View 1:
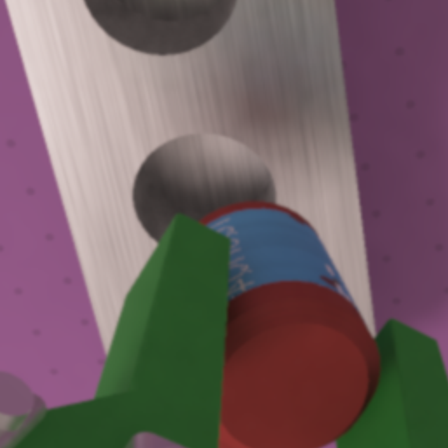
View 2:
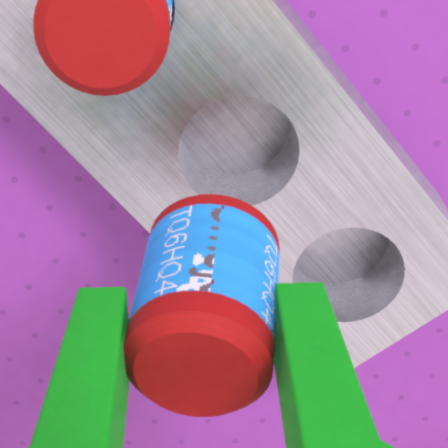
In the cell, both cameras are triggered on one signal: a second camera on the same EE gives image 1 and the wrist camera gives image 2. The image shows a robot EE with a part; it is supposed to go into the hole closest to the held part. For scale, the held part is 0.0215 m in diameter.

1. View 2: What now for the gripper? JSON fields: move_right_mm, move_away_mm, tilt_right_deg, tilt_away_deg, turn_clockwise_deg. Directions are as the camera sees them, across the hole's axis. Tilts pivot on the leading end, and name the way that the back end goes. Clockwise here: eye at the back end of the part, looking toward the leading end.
{"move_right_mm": 5.5, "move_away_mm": -4.8, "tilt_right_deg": 8, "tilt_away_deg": -9, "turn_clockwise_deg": 0}
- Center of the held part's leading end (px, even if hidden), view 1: (246, 266)
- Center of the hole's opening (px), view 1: (204, 198)
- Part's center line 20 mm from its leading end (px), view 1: (275, 342)
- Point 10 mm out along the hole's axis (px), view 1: (201, 231)
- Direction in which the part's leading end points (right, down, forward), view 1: [-0.18, -0.42, 0.89]
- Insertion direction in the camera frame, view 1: [0.00, -0.50, 0.87]
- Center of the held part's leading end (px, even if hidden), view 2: (215, 239)
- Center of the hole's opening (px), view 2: (238, 153)
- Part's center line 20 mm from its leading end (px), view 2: (202, 324)
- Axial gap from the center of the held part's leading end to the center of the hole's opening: 22.8 mm
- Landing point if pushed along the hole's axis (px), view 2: (211, 179)
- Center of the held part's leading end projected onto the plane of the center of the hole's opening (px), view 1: (249, 188)
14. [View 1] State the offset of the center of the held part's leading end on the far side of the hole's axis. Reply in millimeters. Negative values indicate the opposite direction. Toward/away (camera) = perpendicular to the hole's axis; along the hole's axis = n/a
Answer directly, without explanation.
-2.4
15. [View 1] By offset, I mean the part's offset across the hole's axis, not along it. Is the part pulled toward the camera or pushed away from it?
pulled
